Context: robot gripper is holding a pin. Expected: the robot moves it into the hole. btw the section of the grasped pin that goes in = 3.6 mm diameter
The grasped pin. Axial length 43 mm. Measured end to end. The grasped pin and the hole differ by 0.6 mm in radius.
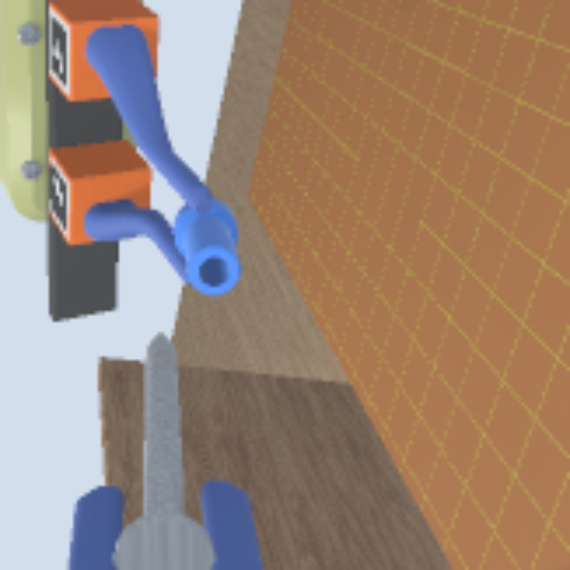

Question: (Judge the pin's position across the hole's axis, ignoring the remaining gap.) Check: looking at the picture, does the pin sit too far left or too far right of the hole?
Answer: Too far left
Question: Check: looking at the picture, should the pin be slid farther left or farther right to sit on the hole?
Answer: Farther right
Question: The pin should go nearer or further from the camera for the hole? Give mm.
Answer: Further, 3.1 mm.
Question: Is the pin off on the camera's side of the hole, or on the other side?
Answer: the camera's side
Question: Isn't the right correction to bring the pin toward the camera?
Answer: No
